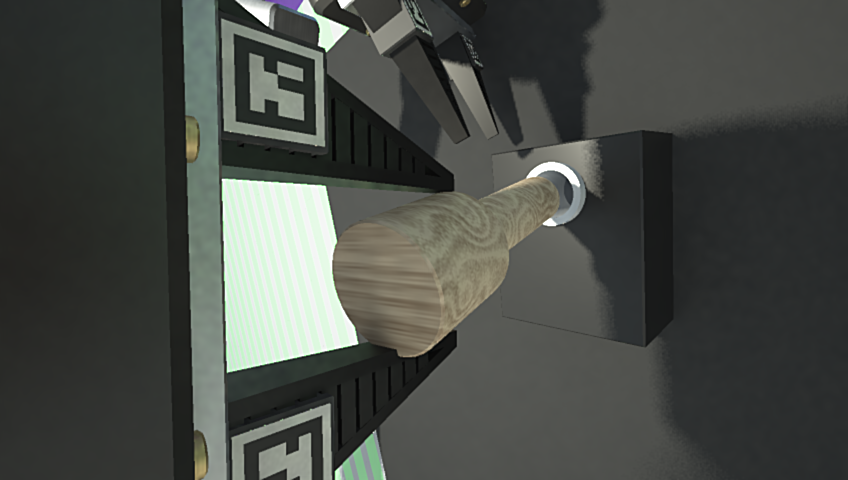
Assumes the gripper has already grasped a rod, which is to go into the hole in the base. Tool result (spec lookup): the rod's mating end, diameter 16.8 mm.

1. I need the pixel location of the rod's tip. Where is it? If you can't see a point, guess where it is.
(536, 199)
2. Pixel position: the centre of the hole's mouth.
(549, 194)
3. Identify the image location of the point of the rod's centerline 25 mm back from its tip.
(508, 216)
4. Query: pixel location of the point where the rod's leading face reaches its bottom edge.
(540, 221)
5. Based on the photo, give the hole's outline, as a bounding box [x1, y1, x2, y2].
[528, 169, 573, 218]
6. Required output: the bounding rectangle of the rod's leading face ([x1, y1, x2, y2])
[514, 176, 559, 221]
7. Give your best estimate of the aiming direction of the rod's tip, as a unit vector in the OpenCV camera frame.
[0.57, -0.29, 0.77]
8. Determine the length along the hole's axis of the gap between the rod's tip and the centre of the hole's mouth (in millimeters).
16.3 mm
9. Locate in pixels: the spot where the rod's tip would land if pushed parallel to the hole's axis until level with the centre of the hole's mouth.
(558, 196)
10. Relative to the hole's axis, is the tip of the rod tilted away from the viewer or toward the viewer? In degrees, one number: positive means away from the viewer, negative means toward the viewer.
9.4
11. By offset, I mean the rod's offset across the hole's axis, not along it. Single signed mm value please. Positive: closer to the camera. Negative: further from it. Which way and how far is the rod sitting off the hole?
3.4
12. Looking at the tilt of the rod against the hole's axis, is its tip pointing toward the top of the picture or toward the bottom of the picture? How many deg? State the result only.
Up, 8.6 degrees
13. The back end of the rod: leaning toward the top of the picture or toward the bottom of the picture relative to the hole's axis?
Down
